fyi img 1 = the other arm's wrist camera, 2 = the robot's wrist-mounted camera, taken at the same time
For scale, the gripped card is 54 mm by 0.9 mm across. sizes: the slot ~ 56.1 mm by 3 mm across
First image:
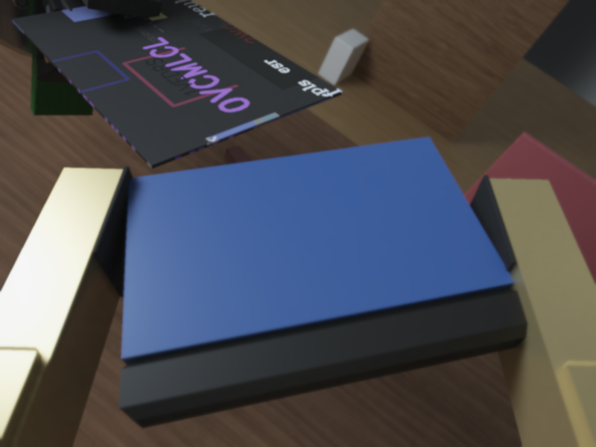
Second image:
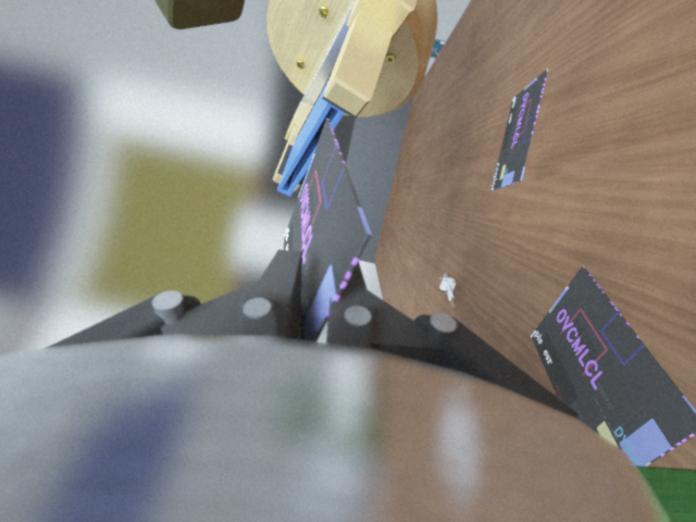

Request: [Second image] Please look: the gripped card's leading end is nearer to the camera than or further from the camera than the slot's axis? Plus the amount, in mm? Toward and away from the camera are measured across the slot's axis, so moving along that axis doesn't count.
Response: 3 mm nearer
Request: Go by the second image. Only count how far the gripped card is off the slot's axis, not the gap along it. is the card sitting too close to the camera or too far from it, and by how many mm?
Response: too close to the camera, 3 mm
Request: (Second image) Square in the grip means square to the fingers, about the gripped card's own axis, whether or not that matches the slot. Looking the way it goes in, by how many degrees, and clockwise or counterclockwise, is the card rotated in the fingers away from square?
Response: It's rotated 17° clockwise away from square.
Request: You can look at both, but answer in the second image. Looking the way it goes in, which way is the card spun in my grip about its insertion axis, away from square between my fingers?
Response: Clockwise
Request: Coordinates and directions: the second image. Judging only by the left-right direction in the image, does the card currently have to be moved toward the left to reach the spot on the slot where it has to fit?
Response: Yes
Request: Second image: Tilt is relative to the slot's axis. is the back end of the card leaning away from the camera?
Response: no
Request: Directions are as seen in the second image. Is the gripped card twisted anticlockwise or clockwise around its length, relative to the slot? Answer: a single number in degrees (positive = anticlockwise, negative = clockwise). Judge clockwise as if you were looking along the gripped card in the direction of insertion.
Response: 7
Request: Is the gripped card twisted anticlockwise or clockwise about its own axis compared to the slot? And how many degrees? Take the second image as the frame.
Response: 7 degrees anticlockwise
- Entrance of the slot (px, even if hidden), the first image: (286, 169)
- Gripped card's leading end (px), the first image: (260, 125)
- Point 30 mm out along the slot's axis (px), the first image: (264, 84)
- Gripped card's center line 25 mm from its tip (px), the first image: (201, 81)
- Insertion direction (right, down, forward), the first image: [0.21, 0.77, -0.60]
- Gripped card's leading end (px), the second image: (304, 183)
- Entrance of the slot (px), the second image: (306, 156)
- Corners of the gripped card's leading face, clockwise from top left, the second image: (325, 121), (327, 122), (286, 234), (284, 234)
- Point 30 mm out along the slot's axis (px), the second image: (289, 208)
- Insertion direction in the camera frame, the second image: [0.16, -0.84, 0.51]
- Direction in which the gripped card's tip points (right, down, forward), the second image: [-0.13, -0.57, 0.81]
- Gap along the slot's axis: 17 mm
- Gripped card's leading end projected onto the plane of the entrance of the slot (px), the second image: (313, 154)
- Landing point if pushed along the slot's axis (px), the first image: (272, 178)
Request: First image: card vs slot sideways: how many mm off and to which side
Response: 3 mm, left
